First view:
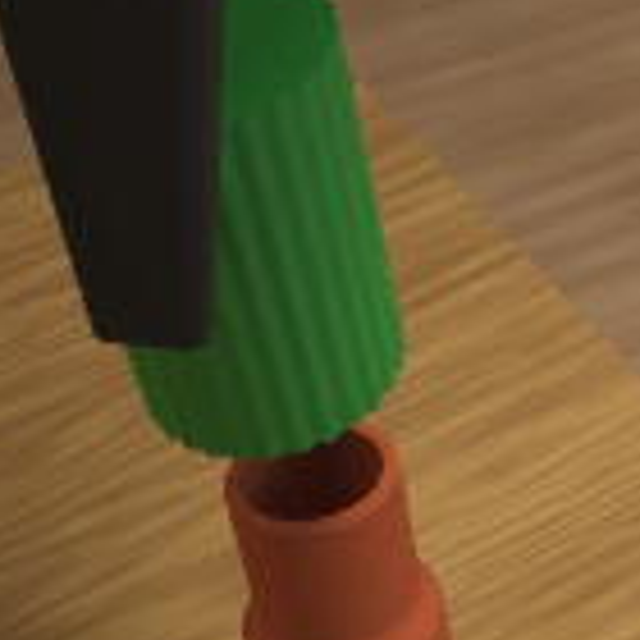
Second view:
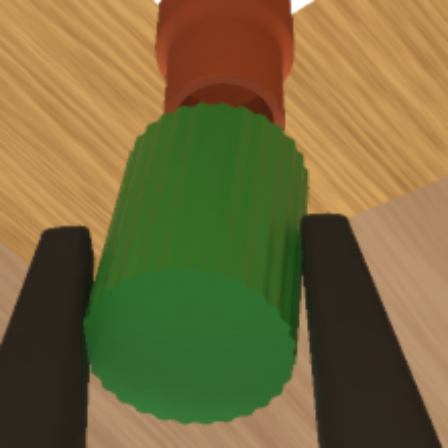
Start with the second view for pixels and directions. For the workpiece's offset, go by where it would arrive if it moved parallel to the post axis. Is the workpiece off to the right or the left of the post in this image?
The left
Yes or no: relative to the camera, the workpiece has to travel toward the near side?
No
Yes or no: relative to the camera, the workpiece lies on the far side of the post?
No
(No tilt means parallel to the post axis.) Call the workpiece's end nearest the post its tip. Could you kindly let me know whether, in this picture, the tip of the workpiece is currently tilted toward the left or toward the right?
The tip is tilted toward the right.
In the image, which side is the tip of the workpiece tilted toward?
Right
